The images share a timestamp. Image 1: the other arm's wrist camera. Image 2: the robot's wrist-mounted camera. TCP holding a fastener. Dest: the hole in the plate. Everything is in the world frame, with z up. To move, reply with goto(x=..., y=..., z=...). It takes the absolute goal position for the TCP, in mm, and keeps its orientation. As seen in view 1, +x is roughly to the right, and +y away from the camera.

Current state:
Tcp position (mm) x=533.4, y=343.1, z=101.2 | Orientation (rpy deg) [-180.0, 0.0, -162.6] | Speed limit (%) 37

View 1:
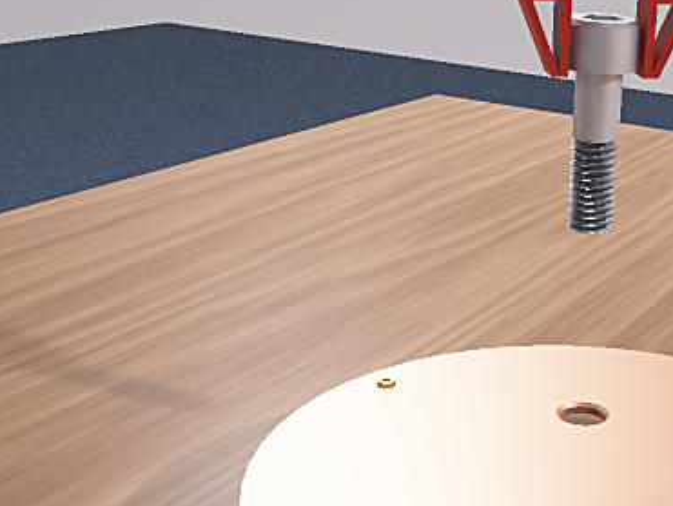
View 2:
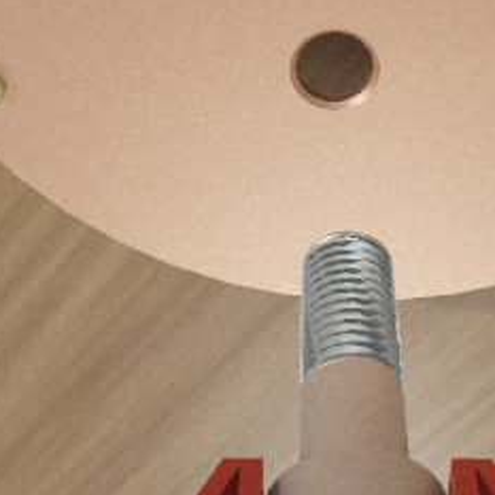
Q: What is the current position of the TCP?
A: x=533.4, y=343.1, z=101.2
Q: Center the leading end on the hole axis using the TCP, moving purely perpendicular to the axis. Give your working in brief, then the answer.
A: Now at x=533.4, y=343.1, z=101.2
Move by x=1.0, y=0.0, z=0.0
x: 533.4 + 1.0 = 534.4
y: 343.1 + 0.0 = 343.1
z: 101.2 + 0.0 = 101.2
Answer: goto(x=534.4, y=343.1, z=101.2)
